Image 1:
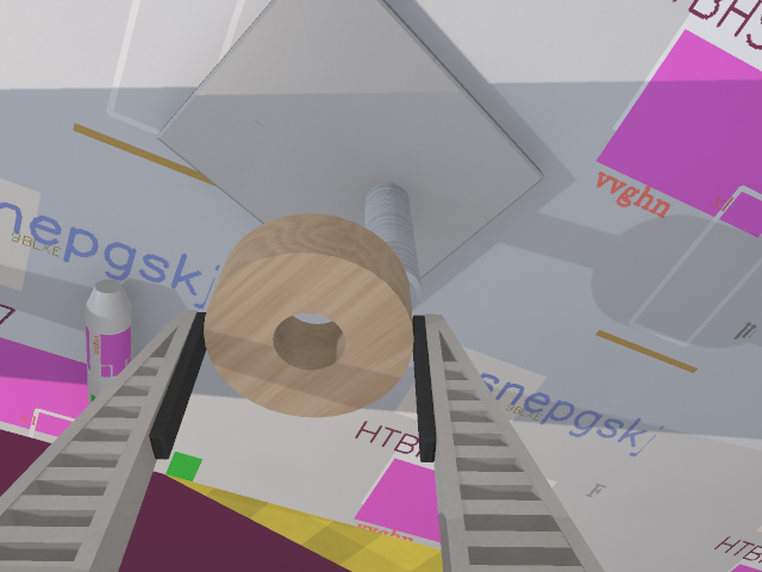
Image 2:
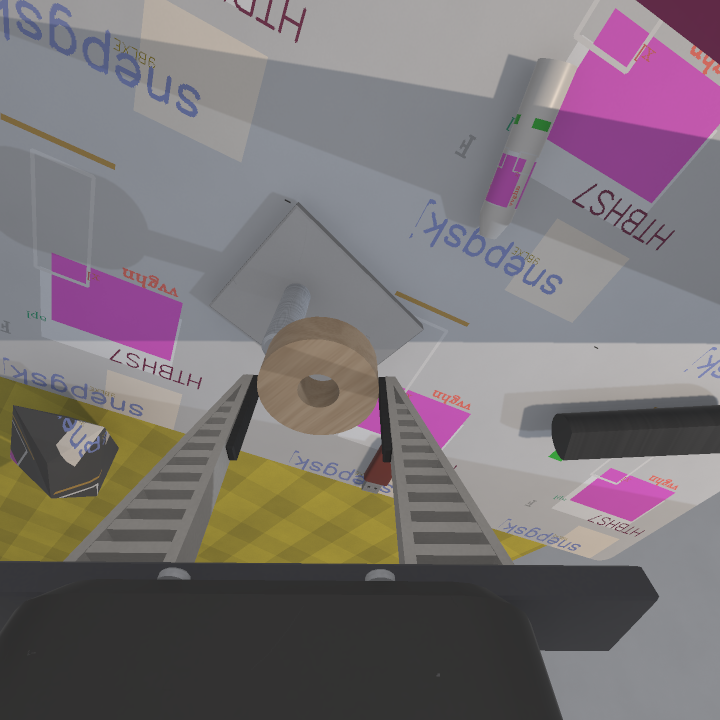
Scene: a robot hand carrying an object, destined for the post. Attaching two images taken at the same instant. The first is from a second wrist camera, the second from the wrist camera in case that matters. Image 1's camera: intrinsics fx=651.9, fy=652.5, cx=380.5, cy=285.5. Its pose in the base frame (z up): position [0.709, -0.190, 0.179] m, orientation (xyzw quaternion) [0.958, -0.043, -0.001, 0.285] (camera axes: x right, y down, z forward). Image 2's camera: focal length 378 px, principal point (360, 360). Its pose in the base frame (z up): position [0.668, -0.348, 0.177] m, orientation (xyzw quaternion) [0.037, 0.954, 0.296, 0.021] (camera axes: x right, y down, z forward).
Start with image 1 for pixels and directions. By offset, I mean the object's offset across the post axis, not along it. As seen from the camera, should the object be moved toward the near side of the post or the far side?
far

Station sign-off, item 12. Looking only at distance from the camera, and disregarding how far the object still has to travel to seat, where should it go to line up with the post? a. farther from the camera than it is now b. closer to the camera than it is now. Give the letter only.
a

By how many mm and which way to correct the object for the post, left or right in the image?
17 mm right

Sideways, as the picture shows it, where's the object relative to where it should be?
Too far left

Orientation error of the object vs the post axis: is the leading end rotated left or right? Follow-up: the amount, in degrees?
1.1 degrees right

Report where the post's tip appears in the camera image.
(393, 296)

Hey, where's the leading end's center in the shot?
(315, 297)

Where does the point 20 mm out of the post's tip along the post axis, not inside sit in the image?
(397, 351)

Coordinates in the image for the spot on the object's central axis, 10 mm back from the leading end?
(311, 325)

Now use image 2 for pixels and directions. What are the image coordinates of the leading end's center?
(322, 365)

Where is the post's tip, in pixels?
(277, 349)

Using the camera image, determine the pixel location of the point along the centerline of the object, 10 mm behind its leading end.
(319, 381)

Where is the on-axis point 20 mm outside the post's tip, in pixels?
(266, 381)

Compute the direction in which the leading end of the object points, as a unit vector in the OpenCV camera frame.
[0.00, -0.56, 0.83]

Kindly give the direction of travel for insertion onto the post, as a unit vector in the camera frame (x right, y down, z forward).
[0.02, -0.57, 0.82]

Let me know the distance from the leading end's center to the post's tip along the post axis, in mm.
5

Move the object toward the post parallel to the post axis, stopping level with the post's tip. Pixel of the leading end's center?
(323, 357)

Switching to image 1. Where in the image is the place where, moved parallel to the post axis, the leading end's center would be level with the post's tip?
(317, 284)
